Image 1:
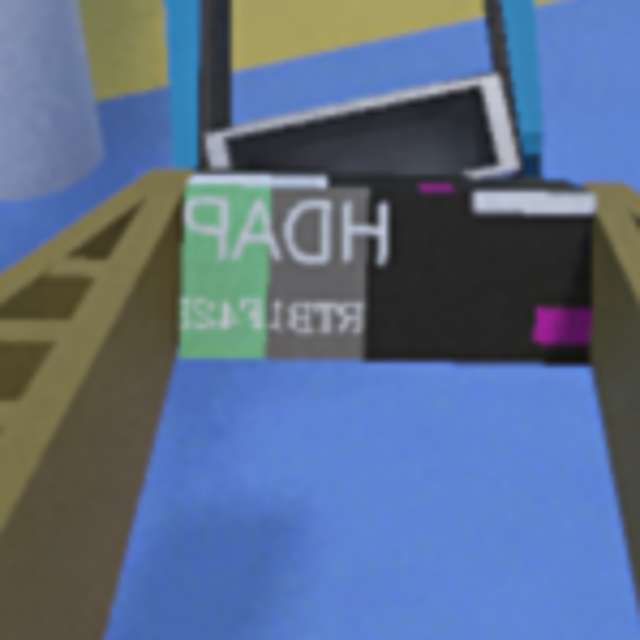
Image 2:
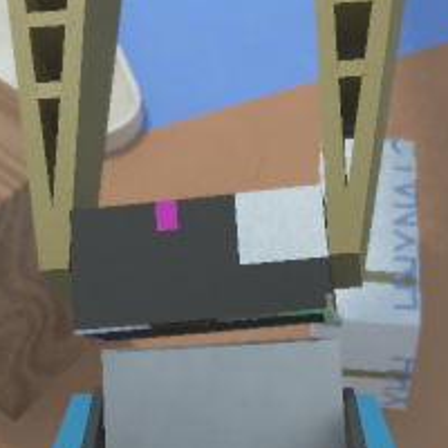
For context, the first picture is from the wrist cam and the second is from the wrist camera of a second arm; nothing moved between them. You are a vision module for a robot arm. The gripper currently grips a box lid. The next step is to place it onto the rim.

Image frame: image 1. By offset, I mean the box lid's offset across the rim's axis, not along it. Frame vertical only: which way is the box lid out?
Toward the bottom
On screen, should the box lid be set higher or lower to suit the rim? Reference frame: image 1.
higher
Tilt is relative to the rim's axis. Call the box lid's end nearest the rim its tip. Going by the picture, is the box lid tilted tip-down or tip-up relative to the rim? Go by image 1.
tip-up
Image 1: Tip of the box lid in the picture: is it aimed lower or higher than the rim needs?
higher
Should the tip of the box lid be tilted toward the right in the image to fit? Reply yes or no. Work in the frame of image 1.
yes
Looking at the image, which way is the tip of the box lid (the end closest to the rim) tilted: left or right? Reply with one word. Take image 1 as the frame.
left
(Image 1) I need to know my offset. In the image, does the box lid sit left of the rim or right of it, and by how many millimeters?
Right of it, 1.8 mm
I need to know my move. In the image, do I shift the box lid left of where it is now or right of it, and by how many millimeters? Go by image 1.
Left of it, 1.8 mm
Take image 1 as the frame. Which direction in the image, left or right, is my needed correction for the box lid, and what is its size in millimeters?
Left, 1.8 mm
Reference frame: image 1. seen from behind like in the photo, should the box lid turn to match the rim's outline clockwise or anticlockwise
anticlockwise
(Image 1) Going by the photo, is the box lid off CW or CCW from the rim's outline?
It's off 14° CW.
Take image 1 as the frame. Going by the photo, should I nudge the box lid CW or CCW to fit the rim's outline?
Nudge it 14° CCW.
